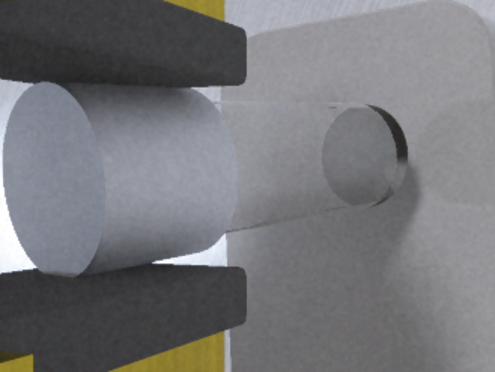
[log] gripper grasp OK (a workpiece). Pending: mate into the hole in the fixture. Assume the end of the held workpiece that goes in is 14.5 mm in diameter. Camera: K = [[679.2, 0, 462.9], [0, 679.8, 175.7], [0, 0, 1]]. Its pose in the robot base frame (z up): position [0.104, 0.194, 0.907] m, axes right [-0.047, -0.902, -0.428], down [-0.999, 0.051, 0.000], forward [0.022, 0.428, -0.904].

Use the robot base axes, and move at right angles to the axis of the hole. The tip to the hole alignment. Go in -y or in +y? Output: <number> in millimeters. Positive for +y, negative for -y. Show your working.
Move down in the image ≈ 0.0 mm, along [-0.99, 0.10, 0.00]
Move away from the camera ≈ 4.8 mm, along [0.10, 0.99, 0.00]
y: 0.0 × 0.1 + 4.8 × 0.99 = 4.8 mm
=> 4.8

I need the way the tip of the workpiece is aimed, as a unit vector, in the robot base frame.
[0.07, -0.13, -0.99]

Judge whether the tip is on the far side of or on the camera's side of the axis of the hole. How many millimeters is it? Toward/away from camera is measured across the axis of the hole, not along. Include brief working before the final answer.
Tip at (359, 155), hole at (363, 156)
Gap along the axis ≈ 8.1 mm
Pushed straight in, it lands at (390, 157)
Its miss has a component of 27.0 px towards the camera
Scale that way ≈ 5.64 px/mm
Offset = 27.0 / 5.64 = 4.8 mm
=> Camera's side, 4.8 mm

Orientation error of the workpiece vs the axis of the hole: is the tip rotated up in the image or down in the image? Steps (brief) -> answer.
Tip at (359, 155)
30 mm back along its center line: (162, 172)
If it were straight, that would be at (186, 147)
The difference has a component of 26.5 px down in the image
At about 10.04 px/mm, that's 26.5 / 10.04 = 2.6 mm
Its tail end leans asin(2.6 / 30) = 5° that way, so its tip points up in the image
=> Up

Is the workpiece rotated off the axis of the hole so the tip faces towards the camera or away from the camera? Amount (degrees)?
Towards, 7°

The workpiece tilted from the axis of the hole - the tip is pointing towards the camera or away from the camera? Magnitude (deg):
Towards, 7°

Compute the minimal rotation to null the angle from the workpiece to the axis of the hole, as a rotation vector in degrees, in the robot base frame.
[7, 4, 0]
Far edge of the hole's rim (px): (321, 154)
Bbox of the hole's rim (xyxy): [321, 104, 407, 207]
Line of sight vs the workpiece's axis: 41°
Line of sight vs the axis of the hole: 34°
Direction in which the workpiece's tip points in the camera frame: [0.54, -0.08, 0.84]
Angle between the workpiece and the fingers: 17°
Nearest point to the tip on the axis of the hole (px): (331, 154)
